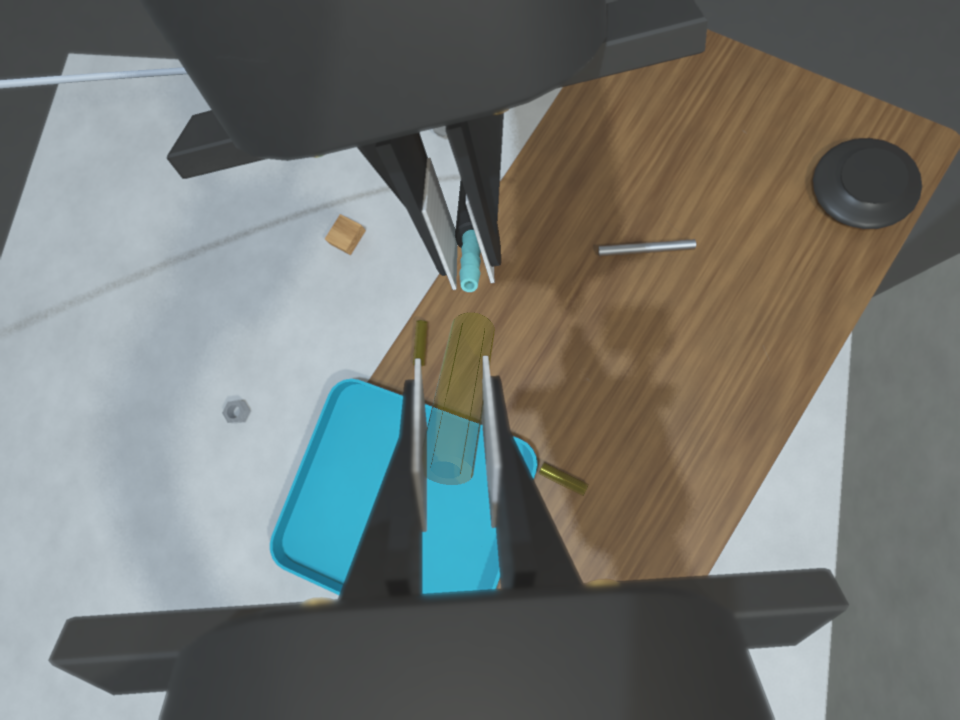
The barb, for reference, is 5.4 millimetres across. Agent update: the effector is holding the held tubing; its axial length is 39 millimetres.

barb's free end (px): [469, 285]
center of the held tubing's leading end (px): [473, 328]
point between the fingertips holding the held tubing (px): [453, 392]
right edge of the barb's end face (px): [477, 285]
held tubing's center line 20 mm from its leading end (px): [460, 391]
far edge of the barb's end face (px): [468, 292]
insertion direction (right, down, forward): [0.03, -0.72, 0.70]
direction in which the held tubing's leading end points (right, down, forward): [0.12, -0.71, 0.69]
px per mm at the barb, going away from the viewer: 3.2
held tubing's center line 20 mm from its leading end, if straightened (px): [470, 391]
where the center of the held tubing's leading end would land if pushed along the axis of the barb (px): [474, 295]
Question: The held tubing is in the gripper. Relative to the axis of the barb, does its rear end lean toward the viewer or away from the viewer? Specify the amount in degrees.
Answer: 0 degrees
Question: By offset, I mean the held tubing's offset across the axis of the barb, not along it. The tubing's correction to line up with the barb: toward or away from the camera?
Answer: Toward
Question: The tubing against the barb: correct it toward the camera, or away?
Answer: toward the camera
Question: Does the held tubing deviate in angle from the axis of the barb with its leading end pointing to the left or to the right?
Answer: right
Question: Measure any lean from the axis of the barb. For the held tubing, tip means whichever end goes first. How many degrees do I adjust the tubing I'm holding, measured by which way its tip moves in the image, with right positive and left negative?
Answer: -6°
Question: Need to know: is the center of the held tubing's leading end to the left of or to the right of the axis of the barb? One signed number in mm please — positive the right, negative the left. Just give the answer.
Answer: 2
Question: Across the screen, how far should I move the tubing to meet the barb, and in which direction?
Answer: 2 mm to the left
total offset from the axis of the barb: 3 mm
